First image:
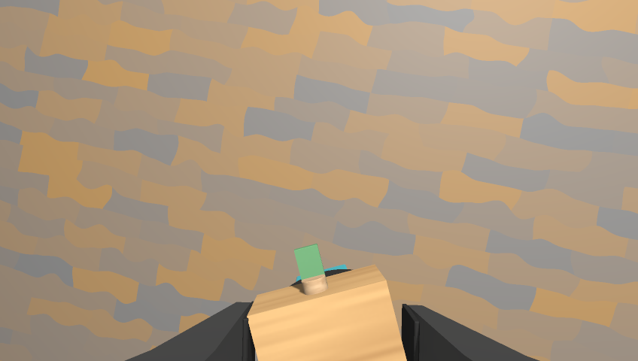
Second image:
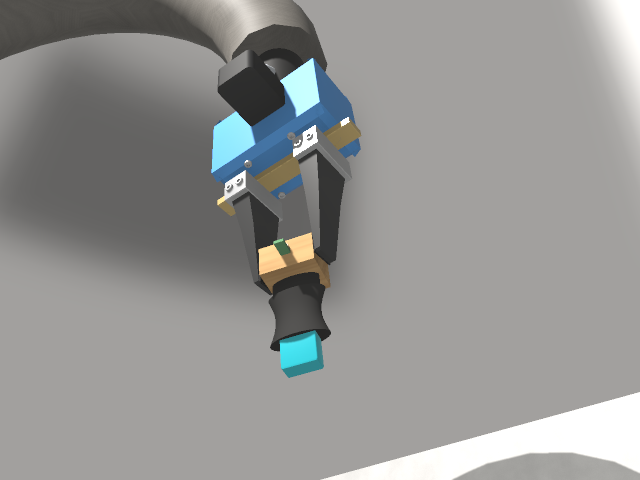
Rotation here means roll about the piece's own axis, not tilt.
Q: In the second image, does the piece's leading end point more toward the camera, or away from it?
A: Toward
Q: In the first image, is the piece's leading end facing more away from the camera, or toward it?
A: Away
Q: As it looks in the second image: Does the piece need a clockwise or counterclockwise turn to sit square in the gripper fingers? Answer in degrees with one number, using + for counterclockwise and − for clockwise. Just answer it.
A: 16
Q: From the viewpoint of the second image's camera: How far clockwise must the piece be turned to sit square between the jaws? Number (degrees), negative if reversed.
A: -16
